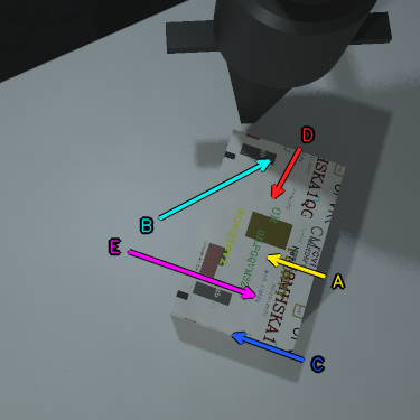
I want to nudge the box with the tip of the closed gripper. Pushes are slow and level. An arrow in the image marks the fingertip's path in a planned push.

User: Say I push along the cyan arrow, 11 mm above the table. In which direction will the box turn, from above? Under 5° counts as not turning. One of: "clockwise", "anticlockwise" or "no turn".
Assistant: clockwise
